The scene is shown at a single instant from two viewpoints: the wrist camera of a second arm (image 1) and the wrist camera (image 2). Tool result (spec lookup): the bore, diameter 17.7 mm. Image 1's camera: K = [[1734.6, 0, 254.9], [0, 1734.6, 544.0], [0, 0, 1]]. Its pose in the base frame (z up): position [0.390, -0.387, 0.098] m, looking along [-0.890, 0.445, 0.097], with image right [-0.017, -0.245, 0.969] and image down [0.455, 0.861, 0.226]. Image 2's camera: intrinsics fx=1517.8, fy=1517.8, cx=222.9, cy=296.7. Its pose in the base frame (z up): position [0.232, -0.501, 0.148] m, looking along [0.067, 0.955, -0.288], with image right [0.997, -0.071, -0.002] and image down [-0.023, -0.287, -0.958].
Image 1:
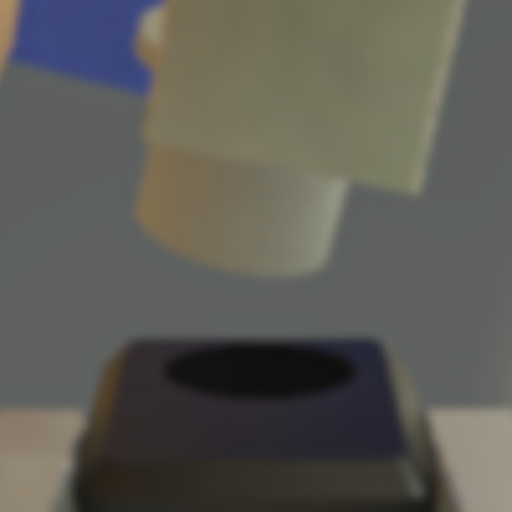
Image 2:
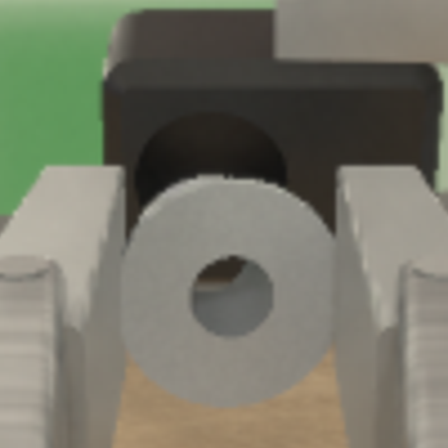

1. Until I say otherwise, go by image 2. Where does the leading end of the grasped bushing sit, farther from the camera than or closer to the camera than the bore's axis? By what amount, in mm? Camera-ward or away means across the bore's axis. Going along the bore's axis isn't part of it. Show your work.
Image 2: leading end at x=208, y=254, bore at x=211, y=182
Image 1: leading end at x=232, y=232, bore at x=259, y=369
Let g be the gap along the axis, d the offset away from image 2's camera, and s the offset to the right in image 2
s ≈ -0.1 mm
In image 2 it looks 7.8 mm out along the axis: 0.45 g + 0.89 d = 7.8
In image 1 it looks 12.0 mm out along the axis: 0.96 g + 0.01 d - 0.29 s = 12.0
Solving: g = 12.4 mm, d = 2.5 mm
=> farther, 2.5 mm

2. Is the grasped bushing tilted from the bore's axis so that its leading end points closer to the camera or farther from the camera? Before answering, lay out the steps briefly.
Leading end at x=208, y=254
10 mm back along its center line: x=222, y=279
If it were straight, that would be at x=207, y=301
The difference has a component of 20.1 px closer to the camera
At about 8.36 px/mm, that's 20.1 / 8.36 = 2.4 mm
Its rear end leans asin(2.4 / 10) = 14° that way, so its leading end points farther from the camera
=> farther

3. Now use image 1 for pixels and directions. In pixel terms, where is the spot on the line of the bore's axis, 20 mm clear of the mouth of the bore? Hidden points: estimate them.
x=260, y=146

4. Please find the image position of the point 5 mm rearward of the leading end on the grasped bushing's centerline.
x=245, y=179

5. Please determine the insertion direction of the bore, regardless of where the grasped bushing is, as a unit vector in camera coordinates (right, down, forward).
[0.00, 0.92, 0.39]

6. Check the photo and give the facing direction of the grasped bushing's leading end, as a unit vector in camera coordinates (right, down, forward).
[-0.24, 0.82, 0.52]

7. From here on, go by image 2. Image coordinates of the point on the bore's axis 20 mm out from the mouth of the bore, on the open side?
x=208, y=268

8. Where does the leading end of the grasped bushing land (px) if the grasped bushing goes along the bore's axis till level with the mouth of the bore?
x=210, y=201

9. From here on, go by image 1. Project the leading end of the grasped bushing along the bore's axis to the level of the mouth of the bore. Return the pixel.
x=232, y=369

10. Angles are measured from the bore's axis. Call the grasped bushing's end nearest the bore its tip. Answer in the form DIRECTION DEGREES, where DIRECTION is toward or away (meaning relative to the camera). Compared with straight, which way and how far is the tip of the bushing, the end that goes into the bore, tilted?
away 9

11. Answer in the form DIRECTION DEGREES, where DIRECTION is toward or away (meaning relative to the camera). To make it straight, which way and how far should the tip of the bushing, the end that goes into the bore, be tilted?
toward 9

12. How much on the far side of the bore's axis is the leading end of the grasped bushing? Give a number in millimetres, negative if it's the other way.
0.1

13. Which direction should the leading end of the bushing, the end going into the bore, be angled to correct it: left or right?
right

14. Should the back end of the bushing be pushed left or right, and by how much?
Left, 14°
